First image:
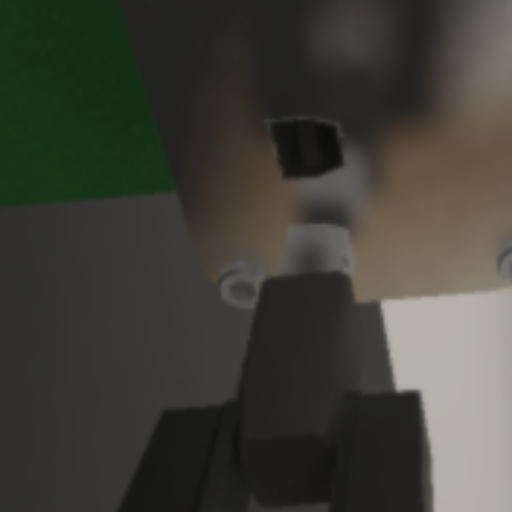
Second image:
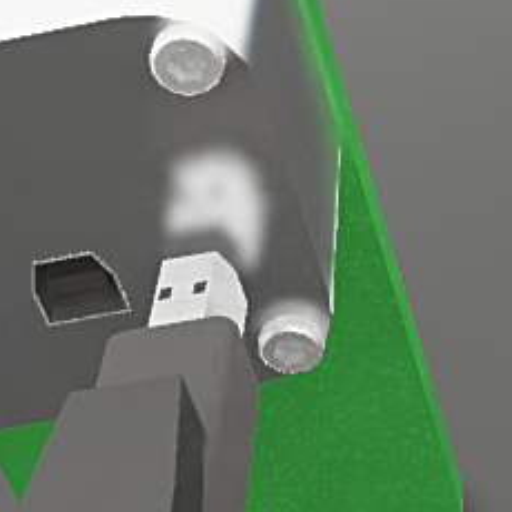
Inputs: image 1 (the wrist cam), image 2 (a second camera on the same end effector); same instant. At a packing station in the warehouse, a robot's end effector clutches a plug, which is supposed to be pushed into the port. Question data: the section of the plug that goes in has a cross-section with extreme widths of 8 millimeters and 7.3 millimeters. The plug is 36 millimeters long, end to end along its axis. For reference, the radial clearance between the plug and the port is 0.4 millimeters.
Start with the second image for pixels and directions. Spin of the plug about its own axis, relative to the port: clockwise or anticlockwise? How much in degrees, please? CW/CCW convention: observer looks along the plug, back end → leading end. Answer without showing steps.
0 degrees
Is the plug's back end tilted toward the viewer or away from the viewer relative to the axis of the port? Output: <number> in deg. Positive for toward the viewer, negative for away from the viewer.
1
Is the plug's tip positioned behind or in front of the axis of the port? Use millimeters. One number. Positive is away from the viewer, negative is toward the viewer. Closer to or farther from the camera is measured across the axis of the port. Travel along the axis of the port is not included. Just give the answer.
-6.2
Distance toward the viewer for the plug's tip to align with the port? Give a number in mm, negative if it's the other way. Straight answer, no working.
-6.2
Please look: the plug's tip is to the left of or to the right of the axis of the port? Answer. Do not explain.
right
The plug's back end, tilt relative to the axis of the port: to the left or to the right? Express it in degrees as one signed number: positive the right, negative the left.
-1
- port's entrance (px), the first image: [308, 148]
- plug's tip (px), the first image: [323, 247]
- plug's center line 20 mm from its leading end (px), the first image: [306, 360]
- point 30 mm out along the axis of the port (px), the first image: [272, 317]
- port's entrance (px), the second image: [76, 288]
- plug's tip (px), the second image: [200, 281]
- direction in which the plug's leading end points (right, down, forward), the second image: [-0.01, -0.53, 0.85]
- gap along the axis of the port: 2.3 mm
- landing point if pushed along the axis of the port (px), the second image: [202, 267]
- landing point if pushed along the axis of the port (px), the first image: [325, 235]
